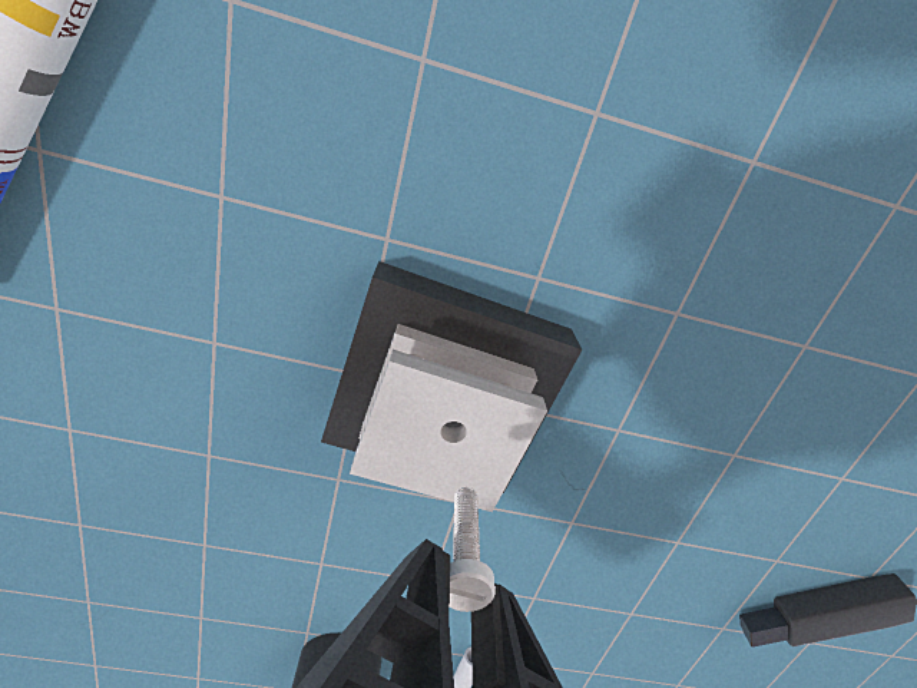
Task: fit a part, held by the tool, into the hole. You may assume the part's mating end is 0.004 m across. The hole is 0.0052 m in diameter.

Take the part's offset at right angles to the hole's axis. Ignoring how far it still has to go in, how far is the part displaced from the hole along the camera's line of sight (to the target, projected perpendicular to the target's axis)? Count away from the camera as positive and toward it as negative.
+1.7 mm
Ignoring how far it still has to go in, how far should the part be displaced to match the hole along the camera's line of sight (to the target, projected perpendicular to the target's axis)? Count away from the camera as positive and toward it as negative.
-1.7 mm
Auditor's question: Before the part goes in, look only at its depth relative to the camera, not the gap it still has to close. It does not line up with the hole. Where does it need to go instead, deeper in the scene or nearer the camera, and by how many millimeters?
Nearer the camera, 1.7 mm
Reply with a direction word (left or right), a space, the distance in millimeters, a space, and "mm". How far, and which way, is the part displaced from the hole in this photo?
right 1.9 mm
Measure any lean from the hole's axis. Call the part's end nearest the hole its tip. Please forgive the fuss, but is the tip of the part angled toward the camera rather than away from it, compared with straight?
No
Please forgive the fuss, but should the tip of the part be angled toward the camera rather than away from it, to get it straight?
Yes
